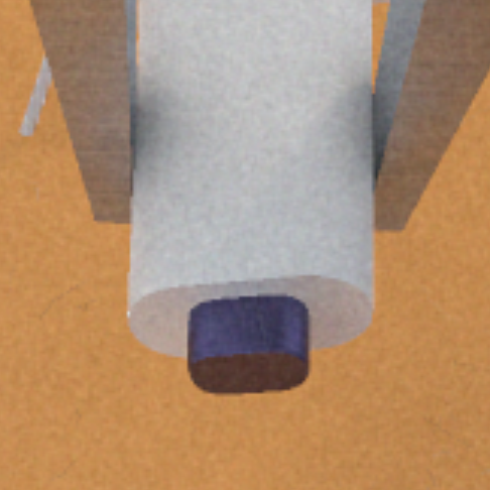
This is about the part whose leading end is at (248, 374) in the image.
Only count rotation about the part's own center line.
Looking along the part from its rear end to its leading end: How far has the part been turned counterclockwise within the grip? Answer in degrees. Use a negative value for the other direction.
-12
